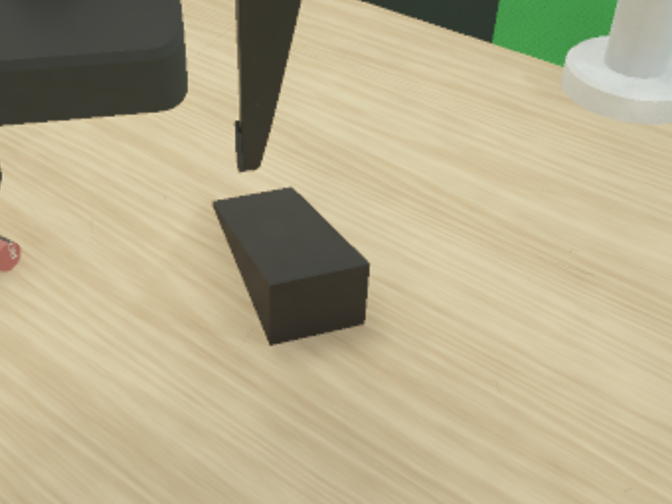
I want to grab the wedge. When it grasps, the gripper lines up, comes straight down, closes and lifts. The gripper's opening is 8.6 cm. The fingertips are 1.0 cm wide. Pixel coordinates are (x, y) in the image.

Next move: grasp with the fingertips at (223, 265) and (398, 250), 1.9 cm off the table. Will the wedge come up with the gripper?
Yes
